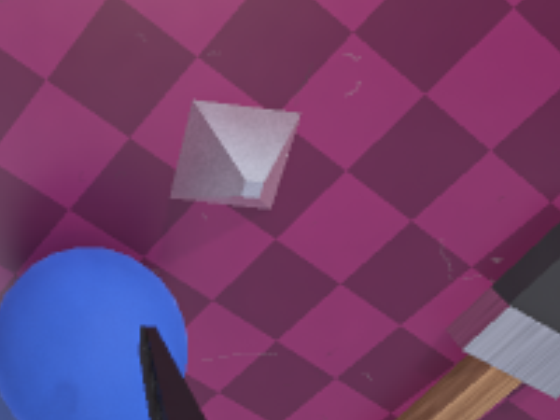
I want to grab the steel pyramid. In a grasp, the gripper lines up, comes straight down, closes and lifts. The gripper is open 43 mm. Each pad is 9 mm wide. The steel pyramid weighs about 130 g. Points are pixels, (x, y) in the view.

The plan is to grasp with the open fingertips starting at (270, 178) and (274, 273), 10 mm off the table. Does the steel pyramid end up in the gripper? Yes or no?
No
